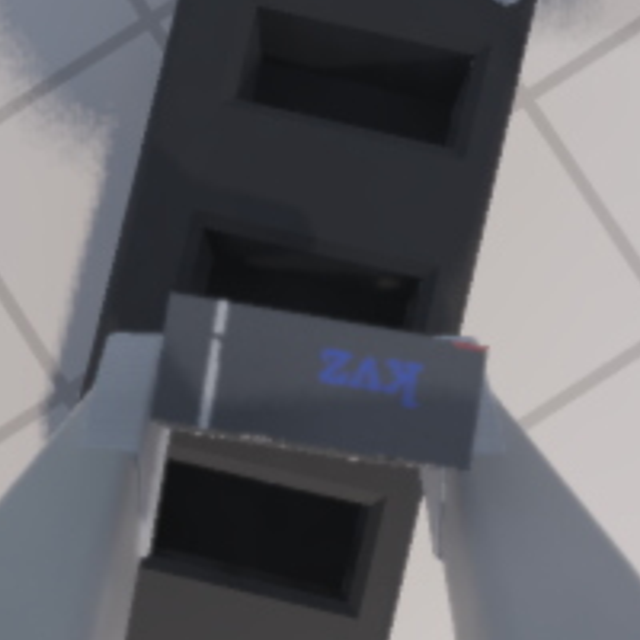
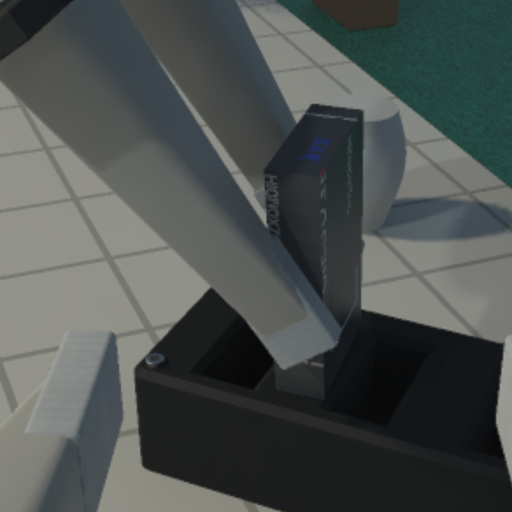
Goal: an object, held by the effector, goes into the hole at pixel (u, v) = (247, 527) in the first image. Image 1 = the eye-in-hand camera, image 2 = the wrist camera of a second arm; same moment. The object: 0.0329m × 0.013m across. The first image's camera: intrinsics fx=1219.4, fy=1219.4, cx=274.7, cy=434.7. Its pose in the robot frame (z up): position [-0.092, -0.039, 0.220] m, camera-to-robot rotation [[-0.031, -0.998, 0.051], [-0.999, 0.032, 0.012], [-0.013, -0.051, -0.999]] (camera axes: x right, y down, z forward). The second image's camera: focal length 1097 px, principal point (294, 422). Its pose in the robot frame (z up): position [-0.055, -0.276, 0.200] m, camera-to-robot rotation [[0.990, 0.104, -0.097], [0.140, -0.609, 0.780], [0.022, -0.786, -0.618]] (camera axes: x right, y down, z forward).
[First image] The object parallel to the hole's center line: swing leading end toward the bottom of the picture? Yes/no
Yes

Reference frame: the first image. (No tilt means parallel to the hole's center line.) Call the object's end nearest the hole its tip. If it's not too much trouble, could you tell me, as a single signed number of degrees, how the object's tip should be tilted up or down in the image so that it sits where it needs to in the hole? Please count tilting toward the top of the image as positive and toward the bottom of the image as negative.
-2°

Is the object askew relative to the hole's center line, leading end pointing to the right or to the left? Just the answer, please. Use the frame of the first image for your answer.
Left

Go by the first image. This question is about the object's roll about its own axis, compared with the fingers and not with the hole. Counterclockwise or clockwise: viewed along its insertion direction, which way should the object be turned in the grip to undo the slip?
It should be turned counterclockwise in the grip.

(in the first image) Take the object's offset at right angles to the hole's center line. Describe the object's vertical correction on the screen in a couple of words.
Move it down

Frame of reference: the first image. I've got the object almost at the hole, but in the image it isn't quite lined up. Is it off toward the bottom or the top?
top

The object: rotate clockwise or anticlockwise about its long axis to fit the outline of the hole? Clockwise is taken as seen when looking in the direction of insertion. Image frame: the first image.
Clockwise

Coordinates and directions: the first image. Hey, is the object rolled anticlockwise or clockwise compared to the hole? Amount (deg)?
Anticlockwise, 4°
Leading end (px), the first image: (281, 404)
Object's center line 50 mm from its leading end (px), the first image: (309, 388)
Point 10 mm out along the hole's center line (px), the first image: (244, 529)
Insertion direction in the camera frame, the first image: [0.01, 0.05, 1.00]
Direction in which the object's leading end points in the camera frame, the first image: [-0.06, 0.01, 1.00]
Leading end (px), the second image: (319, 356)
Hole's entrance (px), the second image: (254, 342)
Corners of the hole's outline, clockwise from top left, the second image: (256, 304), (305, 317), (252, 384), (199, 369)
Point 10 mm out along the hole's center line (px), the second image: (254, 311)
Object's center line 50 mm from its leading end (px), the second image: (316, 187)
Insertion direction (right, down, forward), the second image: [-0.02, 0.79, 0.62]
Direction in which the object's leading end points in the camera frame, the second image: [0.03, 0.74, 0.67]
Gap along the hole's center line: 1.6 mm
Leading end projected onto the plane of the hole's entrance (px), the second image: (319, 361)
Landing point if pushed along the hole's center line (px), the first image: (281, 405)

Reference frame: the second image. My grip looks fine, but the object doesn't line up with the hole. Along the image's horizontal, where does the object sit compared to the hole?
To the right of it.

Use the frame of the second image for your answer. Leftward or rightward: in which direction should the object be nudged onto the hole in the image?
Leftward
